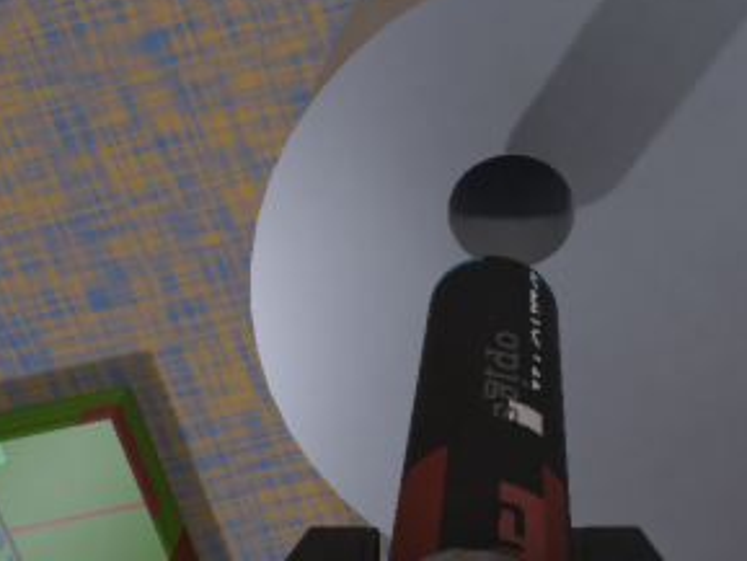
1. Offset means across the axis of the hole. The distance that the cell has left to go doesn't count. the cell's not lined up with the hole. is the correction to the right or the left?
to the right
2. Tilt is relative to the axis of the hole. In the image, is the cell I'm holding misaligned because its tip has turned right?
Yes
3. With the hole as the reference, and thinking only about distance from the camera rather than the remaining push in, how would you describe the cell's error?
Further from the camera than the target
